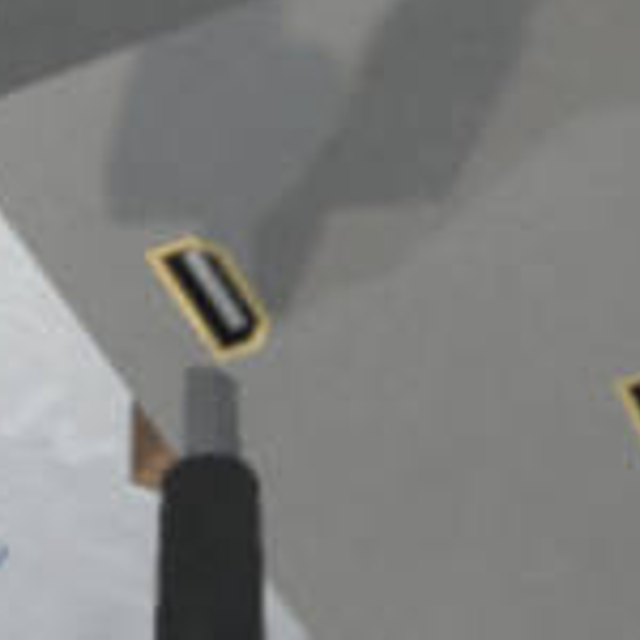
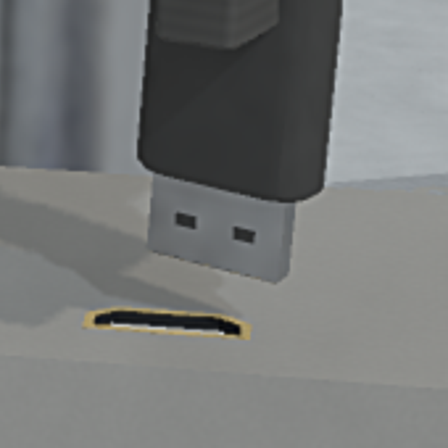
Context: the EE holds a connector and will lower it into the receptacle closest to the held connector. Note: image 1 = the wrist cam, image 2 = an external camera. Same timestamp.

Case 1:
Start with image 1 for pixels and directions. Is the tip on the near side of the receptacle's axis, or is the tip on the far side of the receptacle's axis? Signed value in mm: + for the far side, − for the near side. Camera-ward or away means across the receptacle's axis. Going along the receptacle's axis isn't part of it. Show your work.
Image 1: tip at [214, 411], receptacle at [215, 296]
Image 2: tip at [220, 261], receptacle at [167, 322]
Let g be the gap along the axis, d the offset away from image 1's camera, and s the offset to the right in image 1
s ≈ -0.5 mm
In image 1 it looks 9.5 mm out along the axis: 0.77 g + 0.63 d = 9.5
In image 2 it looks 6.3 mm out along the axis: 0.94 g - 0.14 d + 0.3 s = 6.3
Solving: g = 7.7 mm, d = 5.7 mm
Answer: +5.7
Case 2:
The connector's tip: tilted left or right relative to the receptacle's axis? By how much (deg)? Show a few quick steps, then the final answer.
Tip at [214, 411]
10 mm back along its center line: [213, 525]
If it were straight, that would be at [217, 521]
The difference has a component of 4.5 px left
At about 11.66 px/mm, that's 4.5 / 11.66 = 0.4 mm
Its tail end leans asin(0.4 / 10) = 2° that way, so its tip points right
Answer: Right, 2°
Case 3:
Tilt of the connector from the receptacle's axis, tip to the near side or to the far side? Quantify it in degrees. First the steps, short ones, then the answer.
Tip at [214, 411]
10 mm back along its center line: [213, 525]
If it were straight, that would be at [217, 521]
The difference has a component of 4.6 px to the far side
At about 7.43 px/mm, that's 4.6 / 7.43 = 0.6 mm
Its tail end leans asin(0.6 / 10) = 3° that way, so its tip points to the near side
Answer: Near side, 3°
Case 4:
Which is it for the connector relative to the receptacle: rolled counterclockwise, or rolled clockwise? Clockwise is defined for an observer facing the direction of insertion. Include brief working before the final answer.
Across its tip, its midline runs from [189, 412] to [238, 411]
Matched to the receptacle, that would run from [191, 417] to [236, 405]
So it's rolled about 22° clockwise
Answer: Clockwise
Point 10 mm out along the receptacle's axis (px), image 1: [218, 393]
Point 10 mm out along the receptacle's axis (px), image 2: [172, 227]
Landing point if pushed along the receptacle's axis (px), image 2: [216, 334]
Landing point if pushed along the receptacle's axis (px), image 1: [211, 337]
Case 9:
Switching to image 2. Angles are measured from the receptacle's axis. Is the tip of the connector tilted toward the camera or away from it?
away
